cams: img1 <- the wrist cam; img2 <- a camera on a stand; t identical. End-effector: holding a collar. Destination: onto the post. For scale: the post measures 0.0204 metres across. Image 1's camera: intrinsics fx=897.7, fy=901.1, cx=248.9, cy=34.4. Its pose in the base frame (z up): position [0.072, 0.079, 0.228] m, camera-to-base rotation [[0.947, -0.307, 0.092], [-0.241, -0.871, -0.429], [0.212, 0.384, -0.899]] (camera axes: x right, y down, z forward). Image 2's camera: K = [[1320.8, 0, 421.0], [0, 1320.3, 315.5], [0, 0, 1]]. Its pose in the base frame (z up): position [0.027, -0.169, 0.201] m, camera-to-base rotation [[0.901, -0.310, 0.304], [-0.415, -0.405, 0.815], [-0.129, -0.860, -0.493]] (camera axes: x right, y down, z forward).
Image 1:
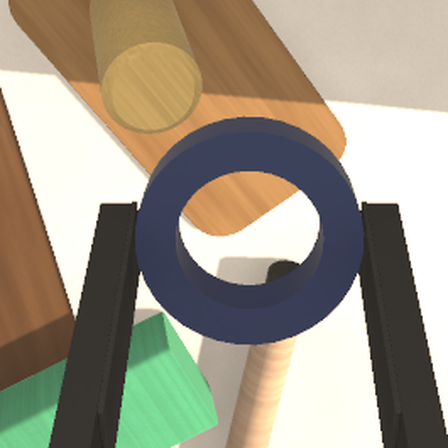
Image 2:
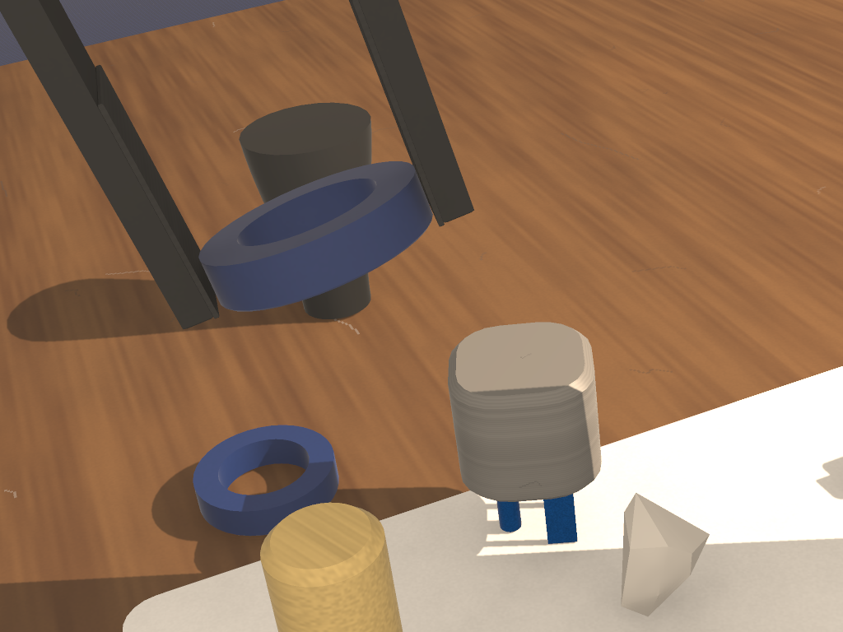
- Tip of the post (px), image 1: (153, 93)
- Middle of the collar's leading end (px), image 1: (249, 220)
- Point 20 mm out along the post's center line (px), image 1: (166, 142)
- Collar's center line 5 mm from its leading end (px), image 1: (249, 234)
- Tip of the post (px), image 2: (320, 534)
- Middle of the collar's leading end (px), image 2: (326, 256)
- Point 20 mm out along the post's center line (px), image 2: (298, 433)
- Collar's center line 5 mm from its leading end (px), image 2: (312, 225)
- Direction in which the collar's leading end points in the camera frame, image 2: [0.36, 0.87, 0.33]
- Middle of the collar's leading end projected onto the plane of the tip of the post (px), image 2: (375, 518)
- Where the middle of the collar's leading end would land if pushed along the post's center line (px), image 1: (198, 83)
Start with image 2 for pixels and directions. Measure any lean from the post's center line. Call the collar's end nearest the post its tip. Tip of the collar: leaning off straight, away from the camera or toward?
Toward
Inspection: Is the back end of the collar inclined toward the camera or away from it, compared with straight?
The back end is inclined 11° away from the camera.
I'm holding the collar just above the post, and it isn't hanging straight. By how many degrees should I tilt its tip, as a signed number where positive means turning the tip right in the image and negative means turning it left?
-12°
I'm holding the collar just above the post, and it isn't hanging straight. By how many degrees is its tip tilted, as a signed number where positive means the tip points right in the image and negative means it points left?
12°
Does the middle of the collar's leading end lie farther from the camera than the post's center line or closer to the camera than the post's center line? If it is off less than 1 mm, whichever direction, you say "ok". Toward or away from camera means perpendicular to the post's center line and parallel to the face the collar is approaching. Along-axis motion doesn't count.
Farther
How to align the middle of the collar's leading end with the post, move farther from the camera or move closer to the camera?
Closer
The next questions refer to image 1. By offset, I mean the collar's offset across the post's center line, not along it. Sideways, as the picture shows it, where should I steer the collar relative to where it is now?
Further left
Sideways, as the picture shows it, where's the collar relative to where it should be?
Too far right
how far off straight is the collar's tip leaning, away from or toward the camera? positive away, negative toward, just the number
+13°
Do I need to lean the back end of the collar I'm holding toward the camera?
No.
